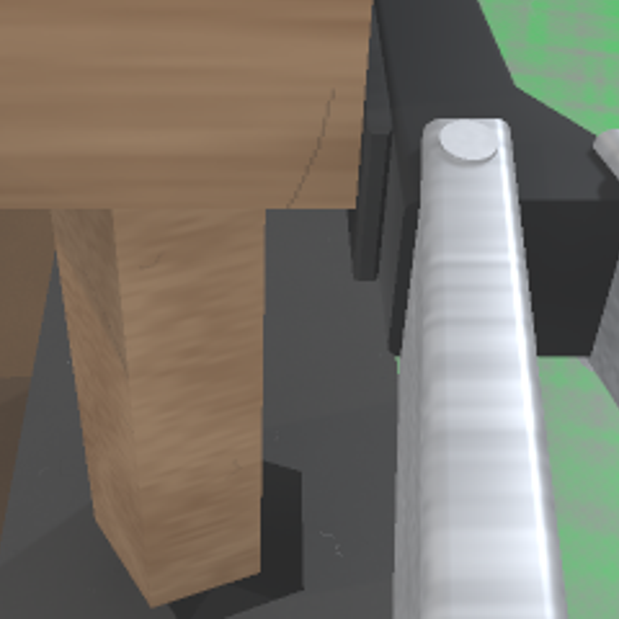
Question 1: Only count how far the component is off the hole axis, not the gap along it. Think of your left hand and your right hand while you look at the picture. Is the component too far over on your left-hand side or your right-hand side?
It's too far over on the left-hand side.
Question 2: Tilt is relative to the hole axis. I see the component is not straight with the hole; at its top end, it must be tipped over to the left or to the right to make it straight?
It must be tipped to the left.
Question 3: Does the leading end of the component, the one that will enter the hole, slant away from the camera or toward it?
toward
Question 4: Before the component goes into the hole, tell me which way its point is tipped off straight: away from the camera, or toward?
Toward
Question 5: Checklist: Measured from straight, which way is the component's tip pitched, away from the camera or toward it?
The tip is pitched 4° toward the camera.
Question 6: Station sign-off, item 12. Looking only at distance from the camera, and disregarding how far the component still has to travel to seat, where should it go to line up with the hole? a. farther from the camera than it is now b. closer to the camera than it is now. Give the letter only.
b
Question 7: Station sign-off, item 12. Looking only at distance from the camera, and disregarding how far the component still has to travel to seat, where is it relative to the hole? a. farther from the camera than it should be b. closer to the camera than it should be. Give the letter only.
a
